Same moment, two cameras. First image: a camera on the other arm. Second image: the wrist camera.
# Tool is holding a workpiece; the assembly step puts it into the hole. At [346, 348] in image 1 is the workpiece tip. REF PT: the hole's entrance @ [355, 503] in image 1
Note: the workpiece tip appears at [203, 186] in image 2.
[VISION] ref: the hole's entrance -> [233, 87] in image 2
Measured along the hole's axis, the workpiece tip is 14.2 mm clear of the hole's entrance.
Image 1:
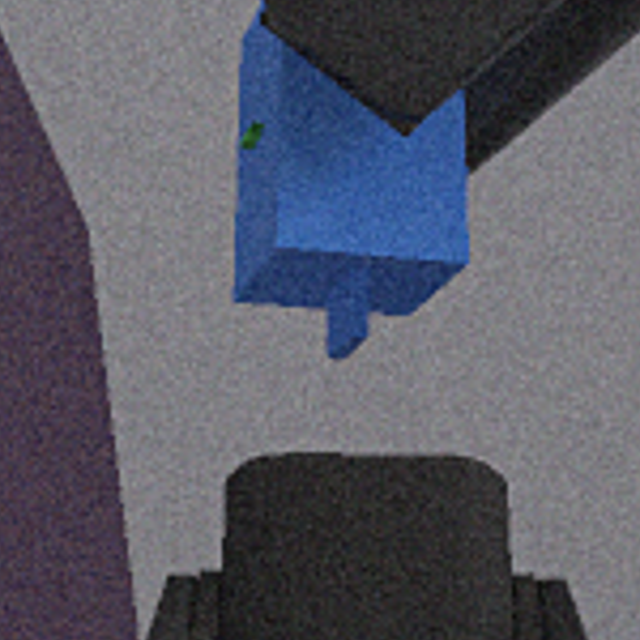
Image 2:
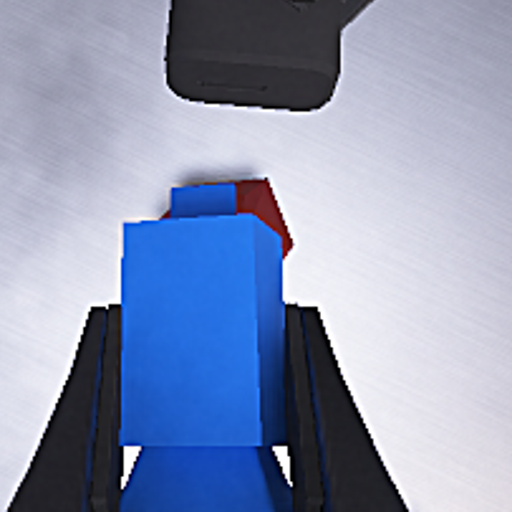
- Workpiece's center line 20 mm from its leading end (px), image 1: [346, 132]
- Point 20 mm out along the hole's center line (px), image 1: [355, 271]
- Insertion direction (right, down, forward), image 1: [-0.02, 0.84, -0.55]
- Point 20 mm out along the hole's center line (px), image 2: [222, 231]
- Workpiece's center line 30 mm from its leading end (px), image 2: [207, 430]
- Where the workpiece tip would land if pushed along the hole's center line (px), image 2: [212, 87]
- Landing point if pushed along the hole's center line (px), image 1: [346, 514]
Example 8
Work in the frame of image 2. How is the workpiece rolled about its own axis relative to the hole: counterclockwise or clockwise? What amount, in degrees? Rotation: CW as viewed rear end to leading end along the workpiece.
Counterclockwise, 16°
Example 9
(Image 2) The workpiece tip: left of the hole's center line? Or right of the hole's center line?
Left
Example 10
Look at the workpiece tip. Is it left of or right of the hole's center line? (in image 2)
Left
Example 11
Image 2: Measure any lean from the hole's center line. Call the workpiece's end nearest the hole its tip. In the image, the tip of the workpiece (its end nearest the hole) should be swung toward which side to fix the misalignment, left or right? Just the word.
right
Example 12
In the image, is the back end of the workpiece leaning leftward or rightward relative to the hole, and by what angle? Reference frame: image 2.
Rightward, 6°
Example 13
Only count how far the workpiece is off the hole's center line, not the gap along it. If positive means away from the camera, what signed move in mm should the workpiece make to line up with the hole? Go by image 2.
-1 mm
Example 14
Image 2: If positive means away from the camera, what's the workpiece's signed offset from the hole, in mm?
+1 mm
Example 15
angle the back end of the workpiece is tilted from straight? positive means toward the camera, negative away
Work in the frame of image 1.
+6°
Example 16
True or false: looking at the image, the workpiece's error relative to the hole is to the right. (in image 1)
False
